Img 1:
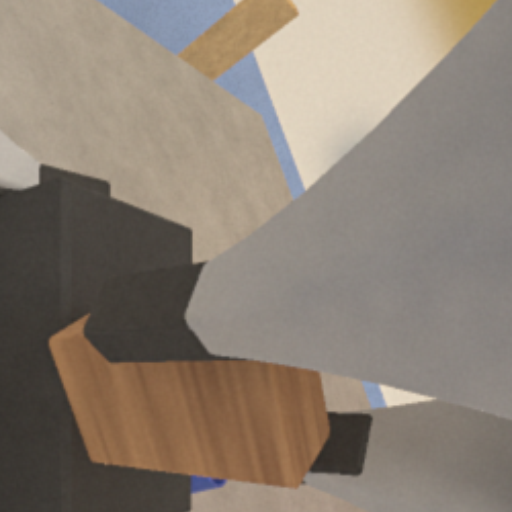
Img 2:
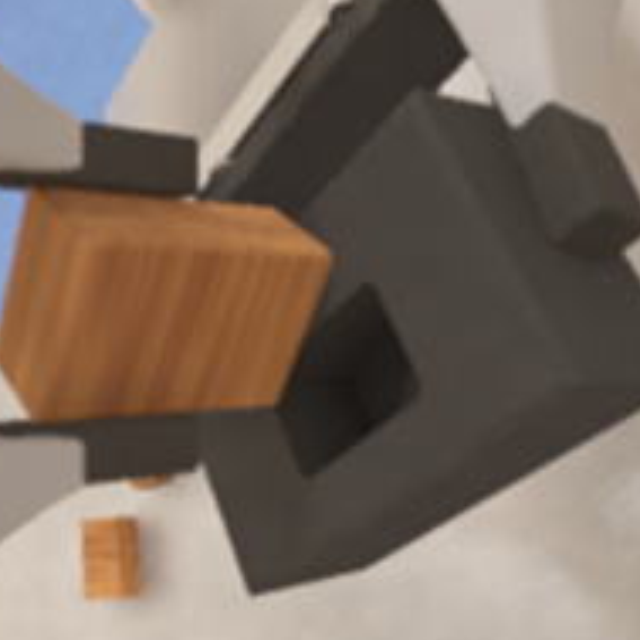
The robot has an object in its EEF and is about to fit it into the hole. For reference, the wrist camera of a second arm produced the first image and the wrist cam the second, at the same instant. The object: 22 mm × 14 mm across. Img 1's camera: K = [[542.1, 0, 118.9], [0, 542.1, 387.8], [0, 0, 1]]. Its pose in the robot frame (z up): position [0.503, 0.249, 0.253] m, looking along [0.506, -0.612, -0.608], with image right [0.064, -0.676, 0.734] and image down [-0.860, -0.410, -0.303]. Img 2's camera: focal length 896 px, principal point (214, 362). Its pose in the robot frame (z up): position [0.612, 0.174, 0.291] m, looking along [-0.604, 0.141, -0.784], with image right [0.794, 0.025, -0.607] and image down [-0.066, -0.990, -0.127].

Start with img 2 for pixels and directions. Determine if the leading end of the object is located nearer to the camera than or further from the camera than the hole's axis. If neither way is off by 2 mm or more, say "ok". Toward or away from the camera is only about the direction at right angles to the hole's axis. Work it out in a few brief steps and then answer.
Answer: Img 2: leading end at (271, 307), hole at (335, 385)
Img 1: leading end at (98, 384), hole at (149, 357)
Let g be the gap along the axis, d the offset away from img 2's camera, and s the offset downward in img 2
s ≈ -9.9 mm
In img 2 it looks 7.5 mm out along the axis: 0.72 g + 0.69 d + 0.04 s = 7.5
In img 1 it looks -8.5 mm out along the axis: 0.8 g - 0.33 d + 0.5 s = -8.5
Solving: g = 0.2 mm, d = 11.2 mm
=> further

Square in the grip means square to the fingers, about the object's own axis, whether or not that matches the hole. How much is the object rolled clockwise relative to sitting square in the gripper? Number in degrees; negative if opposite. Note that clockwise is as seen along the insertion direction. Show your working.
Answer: Across its leading end, its midline runs from (245, 378) to (300, 229)
Square in the fingers, that would run from (271, 392) to (271, 221)
So it's rolled about 30° clockwise
=> 30

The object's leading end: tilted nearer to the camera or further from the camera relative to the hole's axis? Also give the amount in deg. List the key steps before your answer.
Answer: Leading end at (271, 307)
30 mm back along its center line: (61, 305)
If it were straight, that would be at (61, 305)
The difference has a component of 0.0 px nearer to the camera
At about 4.17 px/mm, that's 0.0 / 4.17 = 0.0 mm
Its back end leans asin(0.0 / 30) = 0° that way
=> 0°

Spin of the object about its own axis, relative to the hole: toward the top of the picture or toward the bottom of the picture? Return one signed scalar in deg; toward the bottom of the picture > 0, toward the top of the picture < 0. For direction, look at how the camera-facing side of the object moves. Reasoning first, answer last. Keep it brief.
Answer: Across its leading end, its midline runs from (245, 378) to (300, 229)
Matched to the hole, that would run from (228, 351) to (320, 256)
So it's rolled about 27° toward the top of the picture
=> -27
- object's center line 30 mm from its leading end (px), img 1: (273, 386)
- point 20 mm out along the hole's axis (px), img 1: (250, 355)
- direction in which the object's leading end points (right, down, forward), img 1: [-0.77, -0.01, 0.64]
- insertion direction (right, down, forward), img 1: [-0.77, -0.01, 0.64]
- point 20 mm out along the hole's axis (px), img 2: (199, 393)
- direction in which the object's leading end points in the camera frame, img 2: [0.81, -0.03, 0.59]
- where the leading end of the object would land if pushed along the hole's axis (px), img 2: (272, 307)
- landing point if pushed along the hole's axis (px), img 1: (97, 384)
